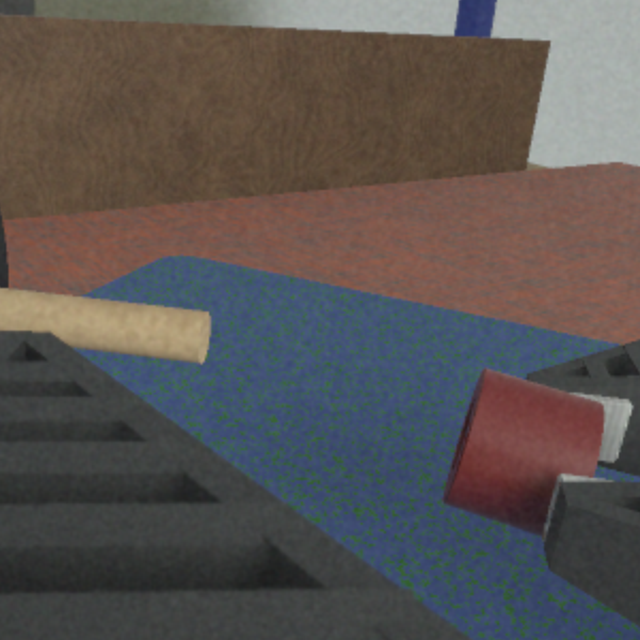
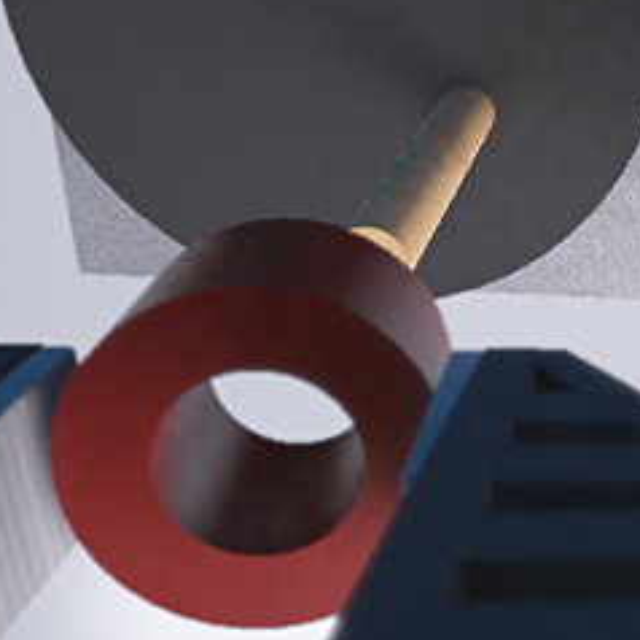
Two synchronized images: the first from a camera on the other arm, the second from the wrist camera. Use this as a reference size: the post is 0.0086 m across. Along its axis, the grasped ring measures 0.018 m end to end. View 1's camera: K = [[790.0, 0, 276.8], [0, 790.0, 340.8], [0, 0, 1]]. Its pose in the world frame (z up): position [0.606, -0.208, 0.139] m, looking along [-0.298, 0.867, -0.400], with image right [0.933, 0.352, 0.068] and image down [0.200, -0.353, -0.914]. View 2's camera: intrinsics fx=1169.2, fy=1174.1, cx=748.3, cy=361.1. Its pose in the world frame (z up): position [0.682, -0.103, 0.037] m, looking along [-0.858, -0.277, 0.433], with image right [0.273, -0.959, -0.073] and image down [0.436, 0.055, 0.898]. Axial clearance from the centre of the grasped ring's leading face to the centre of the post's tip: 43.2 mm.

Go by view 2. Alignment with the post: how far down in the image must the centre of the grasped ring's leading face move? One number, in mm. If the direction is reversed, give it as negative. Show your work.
Leading end at [297, 366], post at [369, 264]
Gap along the axis ≈ 43.2 mm
Pushed straight on, it lands at [414, 187]
Its miss has a component of 76.7 px up in the image
Scale that way ≈ 8.88 px/mm
Offset = 76.7 / 8.88 = 8.6 mm
Answer: +8.6

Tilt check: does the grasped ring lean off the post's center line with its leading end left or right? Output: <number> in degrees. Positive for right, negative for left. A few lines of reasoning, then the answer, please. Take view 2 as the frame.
Leading end at [297, 366]
10 mm back along its center line: [278, 417]
If it were straight, that would be at [253, 433]
The difference has a component of 26.7 px right
At about 15.44 px/mm, that's 26.7 / 15.44 = 1.7 mm
Its rear end leans asin(1.7 / 10) = 10° that way, so its leading end points left
Answer: -10

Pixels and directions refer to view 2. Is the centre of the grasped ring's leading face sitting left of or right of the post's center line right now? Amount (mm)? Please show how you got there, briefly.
Leading end at [297, 366], post at [369, 264]
Gap along the axis ≈ 43.2 mm
Pushed straight on, it lands at [414, 187]
Its miss has a component of 55.7 px right
Scale that way ≈ 9.35 px/mm
Offset = 55.7 / 9.35 = 6.0 mm
Answer: Right, 6.0 mm

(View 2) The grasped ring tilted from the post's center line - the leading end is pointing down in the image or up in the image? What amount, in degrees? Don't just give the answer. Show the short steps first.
Leading end at [297, 366]
10 mm back along its center line: [278, 417]
If it were straight, that would be at [253, 433]
The difference has a component of 14.3 px up in the image
At about 13.59 px/mm, that's 14.3 / 13.59 = 1.1 mm
Its rear end leans asin(1.1 / 10) = 6° that way, so its leading end points down in the image
Answer: Down, 6 deg
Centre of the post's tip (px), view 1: [204, 337]
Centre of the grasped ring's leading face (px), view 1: [463, 435]
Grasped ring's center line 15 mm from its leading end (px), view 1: [558, 465]
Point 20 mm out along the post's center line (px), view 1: [325, 352]
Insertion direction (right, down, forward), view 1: [-0.99, -0.12, 0.10]
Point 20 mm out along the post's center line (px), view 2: [319, 341]
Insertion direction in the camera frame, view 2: [-0.06, -0.44, 0.90]
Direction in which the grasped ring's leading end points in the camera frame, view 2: [-0.23, -0.33, 0.92]
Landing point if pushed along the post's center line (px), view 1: [195, 400]

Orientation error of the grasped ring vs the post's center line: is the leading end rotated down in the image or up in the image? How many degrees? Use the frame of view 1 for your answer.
Up, 10 deg
